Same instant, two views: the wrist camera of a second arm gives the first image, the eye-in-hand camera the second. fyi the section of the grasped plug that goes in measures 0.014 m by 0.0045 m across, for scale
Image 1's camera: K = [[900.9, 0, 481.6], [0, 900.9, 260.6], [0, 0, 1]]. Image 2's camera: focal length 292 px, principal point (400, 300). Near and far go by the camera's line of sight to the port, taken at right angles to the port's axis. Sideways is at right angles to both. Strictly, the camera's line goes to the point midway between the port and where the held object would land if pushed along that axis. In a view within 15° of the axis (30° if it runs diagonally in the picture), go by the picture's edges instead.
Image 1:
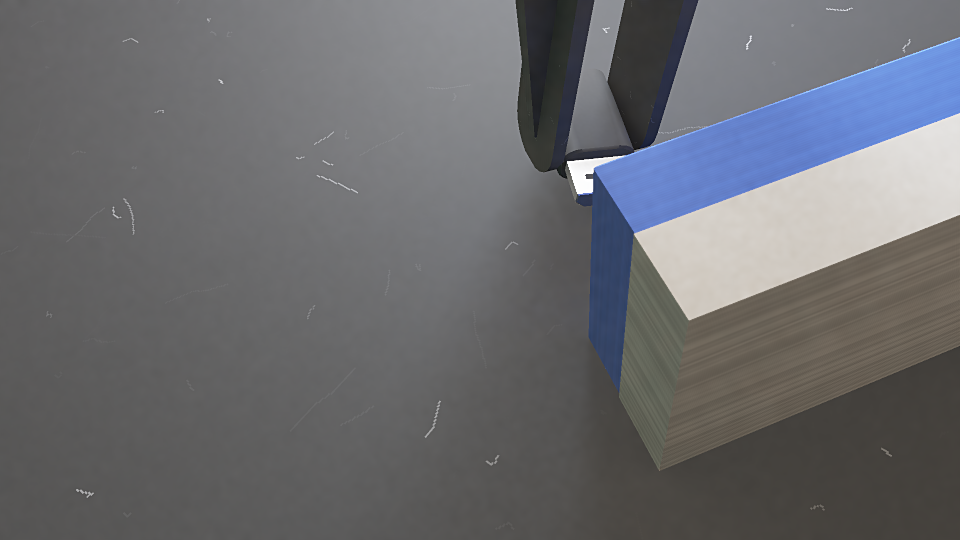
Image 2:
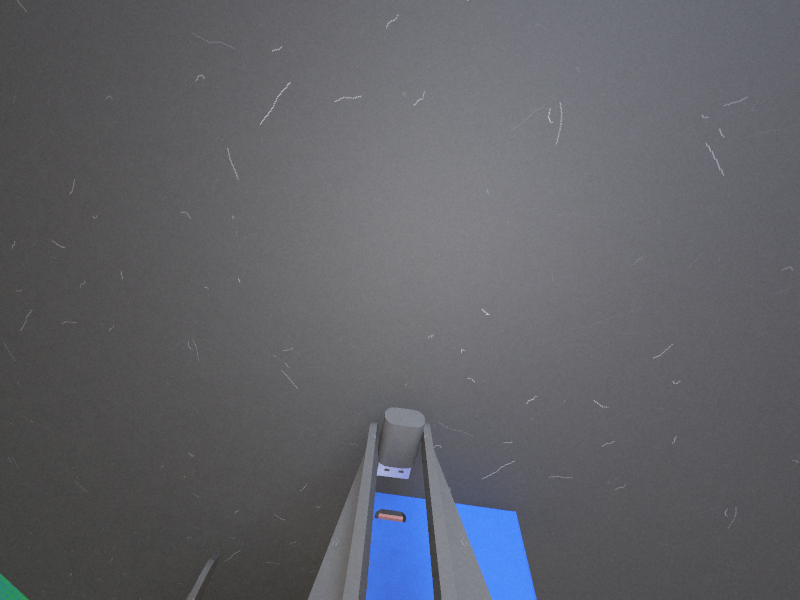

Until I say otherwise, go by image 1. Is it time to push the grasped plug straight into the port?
Not yet. Swing the grasped plug's rear end 11° to the left, pivoting on its tip. Turn it 9° clockwise, as seen from its rear end. Move the grasped plug 2.2 mm nearer to the camera. Then guide it straight in.
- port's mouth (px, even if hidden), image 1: (658, 274)
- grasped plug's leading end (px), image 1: (608, 197)
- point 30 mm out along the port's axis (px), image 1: (590, 166)
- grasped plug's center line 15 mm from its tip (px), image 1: (589, 143)
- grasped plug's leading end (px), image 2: (392, 472)
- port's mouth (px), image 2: (390, 515)
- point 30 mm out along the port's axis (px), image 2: (390, 462)
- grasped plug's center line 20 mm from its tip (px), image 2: (400, 439)
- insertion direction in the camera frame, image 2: [0.00, 0.96, 0.28]
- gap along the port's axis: 22.3 mm
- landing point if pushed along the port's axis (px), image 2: (392, 510)
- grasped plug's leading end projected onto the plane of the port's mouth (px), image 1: (660, 279)
